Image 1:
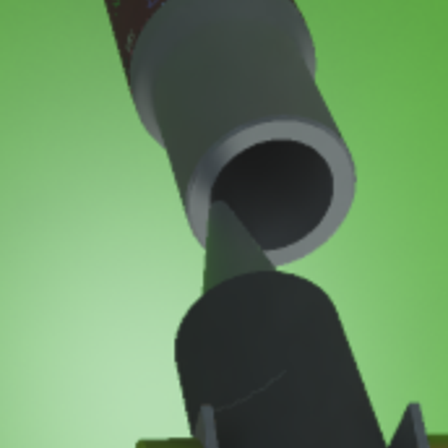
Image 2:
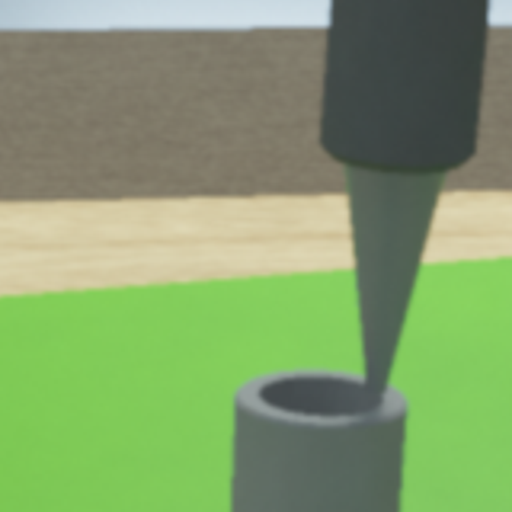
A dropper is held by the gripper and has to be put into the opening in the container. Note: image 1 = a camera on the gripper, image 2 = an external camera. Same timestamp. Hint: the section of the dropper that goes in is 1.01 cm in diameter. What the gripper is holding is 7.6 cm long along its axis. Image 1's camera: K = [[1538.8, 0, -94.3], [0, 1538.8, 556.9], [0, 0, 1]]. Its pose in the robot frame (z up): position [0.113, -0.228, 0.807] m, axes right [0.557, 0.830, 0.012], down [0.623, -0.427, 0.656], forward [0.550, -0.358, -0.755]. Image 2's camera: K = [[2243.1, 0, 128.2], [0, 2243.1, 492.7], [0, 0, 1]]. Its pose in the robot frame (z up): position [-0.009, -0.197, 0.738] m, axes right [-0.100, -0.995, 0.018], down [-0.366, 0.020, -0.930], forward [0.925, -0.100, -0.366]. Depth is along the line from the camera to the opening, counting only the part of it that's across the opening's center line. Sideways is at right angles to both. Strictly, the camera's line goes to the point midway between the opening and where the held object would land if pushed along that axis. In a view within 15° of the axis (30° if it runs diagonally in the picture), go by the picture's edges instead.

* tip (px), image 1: (218, 209)
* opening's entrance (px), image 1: (271, 196)
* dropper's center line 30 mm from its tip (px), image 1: (267, 380)
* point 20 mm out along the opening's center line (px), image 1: (313, 301)
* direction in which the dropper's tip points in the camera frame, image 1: [0.01, -0.66, 0.75]
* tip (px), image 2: (376, 391)
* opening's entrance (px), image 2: (321, 395)
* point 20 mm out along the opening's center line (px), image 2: (331, 197)
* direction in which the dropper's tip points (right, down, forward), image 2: [-0.04, 0.93, 0.37]
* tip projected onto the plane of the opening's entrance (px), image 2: (375, 402)
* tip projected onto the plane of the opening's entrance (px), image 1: (216, 204)

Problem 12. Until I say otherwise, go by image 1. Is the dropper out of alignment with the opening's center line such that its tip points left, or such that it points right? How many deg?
right, 1 degree

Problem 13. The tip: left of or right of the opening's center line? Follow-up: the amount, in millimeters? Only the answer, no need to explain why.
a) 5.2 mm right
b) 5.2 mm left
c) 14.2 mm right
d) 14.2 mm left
b

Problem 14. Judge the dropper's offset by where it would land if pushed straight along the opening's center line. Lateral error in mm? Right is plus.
-5.2 mm
